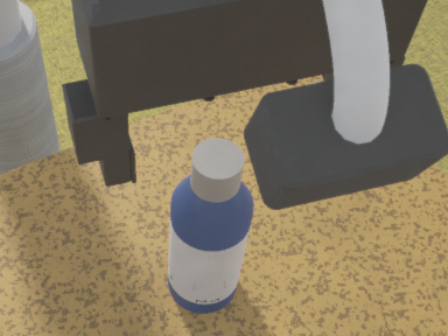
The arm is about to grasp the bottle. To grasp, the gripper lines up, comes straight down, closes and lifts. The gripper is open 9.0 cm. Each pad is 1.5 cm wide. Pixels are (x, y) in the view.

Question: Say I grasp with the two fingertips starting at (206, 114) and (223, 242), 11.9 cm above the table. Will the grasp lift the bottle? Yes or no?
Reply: Yes
